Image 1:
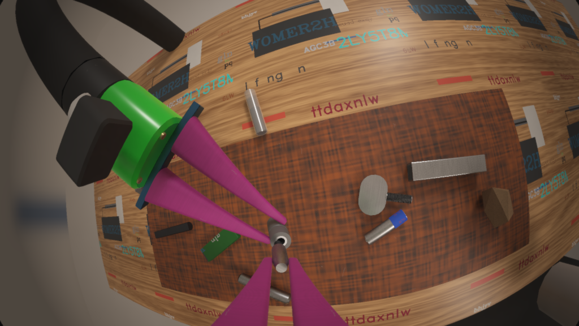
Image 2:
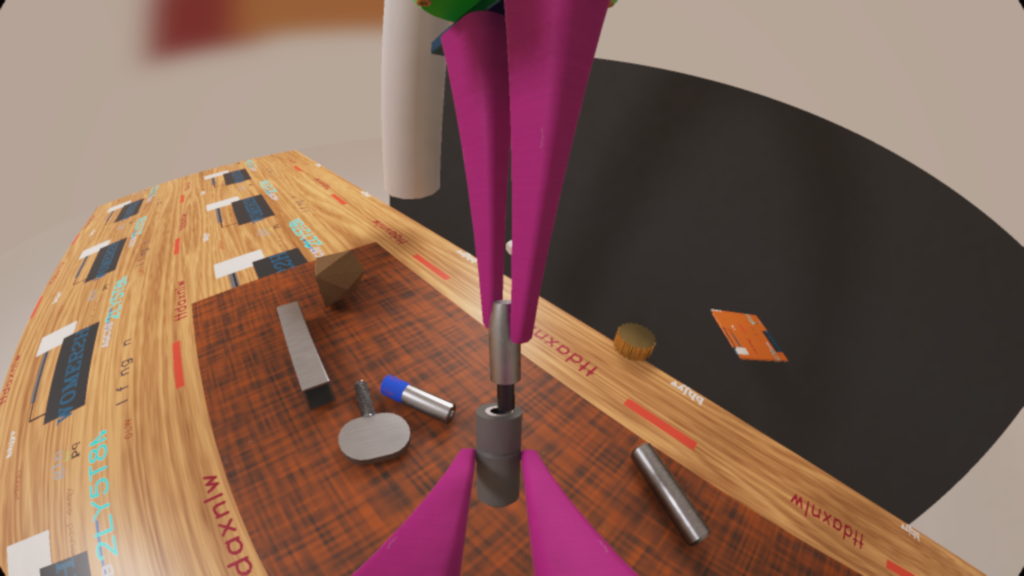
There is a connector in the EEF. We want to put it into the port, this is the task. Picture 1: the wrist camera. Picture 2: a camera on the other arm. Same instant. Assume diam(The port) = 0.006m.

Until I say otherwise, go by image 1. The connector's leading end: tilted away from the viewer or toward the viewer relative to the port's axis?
away

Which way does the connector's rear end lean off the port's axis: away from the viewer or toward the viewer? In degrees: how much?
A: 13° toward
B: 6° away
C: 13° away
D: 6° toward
D

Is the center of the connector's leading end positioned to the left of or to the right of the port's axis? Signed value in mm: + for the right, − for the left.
-2

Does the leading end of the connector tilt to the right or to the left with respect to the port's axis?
right

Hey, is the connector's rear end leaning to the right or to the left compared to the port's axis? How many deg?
left, 2°

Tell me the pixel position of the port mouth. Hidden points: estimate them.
[280, 241]

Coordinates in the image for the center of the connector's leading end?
[277, 243]

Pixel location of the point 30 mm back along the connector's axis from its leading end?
[280, 263]

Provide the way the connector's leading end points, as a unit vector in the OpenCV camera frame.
[-0.11, -0.01, 0.99]

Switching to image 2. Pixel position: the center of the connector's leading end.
[506, 409]

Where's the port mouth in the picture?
[499, 411]

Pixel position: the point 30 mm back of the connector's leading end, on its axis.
[504, 318]

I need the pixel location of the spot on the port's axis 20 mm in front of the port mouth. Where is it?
[500, 351]

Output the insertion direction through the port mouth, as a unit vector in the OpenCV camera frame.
[-0.02, 1.00, 0.05]

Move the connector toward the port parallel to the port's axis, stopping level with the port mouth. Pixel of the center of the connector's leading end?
[506, 412]

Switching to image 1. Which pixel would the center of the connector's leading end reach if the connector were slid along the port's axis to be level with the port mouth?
[277, 243]

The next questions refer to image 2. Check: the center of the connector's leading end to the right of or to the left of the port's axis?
right
